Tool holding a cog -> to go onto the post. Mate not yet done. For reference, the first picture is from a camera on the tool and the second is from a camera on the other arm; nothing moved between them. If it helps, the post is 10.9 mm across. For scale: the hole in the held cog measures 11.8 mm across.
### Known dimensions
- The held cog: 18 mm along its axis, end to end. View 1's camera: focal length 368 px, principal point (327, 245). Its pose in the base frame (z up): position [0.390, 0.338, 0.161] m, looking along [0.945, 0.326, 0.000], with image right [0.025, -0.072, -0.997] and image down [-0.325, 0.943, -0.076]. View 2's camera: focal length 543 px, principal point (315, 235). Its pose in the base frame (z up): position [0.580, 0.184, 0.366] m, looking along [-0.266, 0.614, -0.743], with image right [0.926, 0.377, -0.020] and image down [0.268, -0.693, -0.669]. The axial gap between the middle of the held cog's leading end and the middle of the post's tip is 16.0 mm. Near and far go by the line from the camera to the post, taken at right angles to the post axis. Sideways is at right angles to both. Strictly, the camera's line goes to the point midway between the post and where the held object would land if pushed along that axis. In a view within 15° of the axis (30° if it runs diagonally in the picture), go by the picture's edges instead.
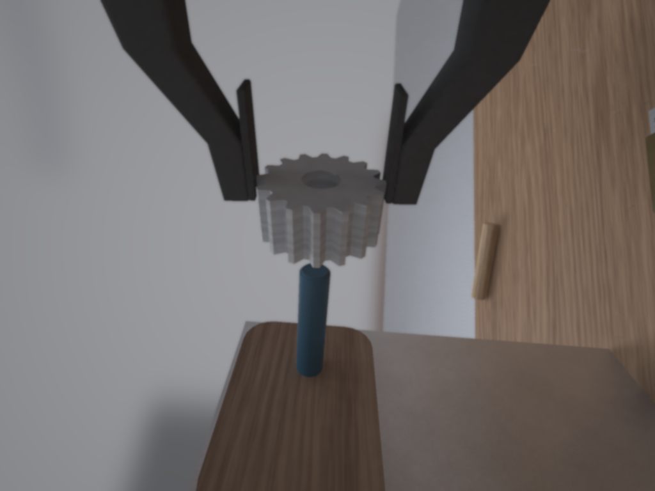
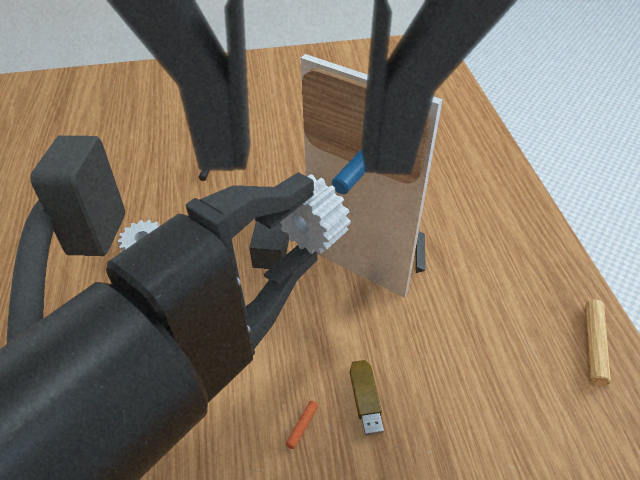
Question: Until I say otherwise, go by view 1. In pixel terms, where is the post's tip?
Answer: (315, 269)
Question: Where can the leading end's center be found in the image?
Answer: (320, 229)
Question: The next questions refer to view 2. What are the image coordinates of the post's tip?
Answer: (339, 187)
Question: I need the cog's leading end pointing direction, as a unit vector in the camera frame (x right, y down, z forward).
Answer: [0.64, -0.55, 0.53]
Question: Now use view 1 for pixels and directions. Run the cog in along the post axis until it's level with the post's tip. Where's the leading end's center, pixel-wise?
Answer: (317, 270)
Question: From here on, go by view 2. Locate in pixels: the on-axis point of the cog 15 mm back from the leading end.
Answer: (303, 221)
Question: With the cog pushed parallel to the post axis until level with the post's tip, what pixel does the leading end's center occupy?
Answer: (338, 188)
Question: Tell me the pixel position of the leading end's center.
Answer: (322, 205)
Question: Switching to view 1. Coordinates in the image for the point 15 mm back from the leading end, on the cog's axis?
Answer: (321, 187)
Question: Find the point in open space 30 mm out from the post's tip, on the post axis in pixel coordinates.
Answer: (320, 188)
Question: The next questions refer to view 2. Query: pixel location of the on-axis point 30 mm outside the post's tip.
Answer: (308, 221)
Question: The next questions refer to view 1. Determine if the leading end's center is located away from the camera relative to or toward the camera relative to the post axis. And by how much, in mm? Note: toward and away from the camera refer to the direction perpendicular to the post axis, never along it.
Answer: toward, 0.5 mm
